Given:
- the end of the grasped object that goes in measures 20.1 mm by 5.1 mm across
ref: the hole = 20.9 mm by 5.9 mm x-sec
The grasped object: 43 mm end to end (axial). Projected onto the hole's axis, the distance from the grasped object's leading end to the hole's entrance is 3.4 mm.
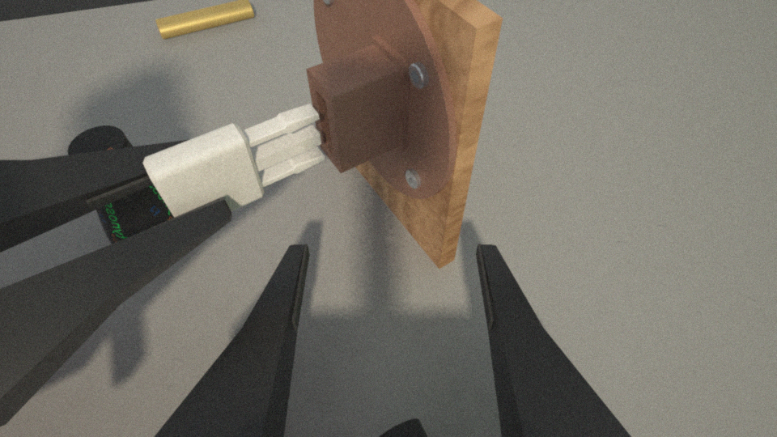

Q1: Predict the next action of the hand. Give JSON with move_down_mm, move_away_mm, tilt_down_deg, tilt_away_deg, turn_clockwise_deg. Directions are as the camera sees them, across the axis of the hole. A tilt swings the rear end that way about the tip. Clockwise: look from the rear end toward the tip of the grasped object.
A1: {"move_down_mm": -1.4, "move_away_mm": 1.6, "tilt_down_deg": 0, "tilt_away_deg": 0, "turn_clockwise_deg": -3}
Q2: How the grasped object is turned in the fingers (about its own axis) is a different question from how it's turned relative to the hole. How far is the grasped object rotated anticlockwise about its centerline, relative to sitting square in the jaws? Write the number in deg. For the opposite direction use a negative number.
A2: +27
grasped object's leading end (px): (317, 132)
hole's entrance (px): (324, 124)
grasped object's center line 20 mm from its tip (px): (250, 161)
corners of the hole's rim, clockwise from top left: (315, 88), (325, 100), (333, 156), (324, 144)
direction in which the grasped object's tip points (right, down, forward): [0.84, -0.43, 0.33]
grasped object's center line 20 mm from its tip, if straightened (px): (250, 161)
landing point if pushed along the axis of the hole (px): (328, 128)
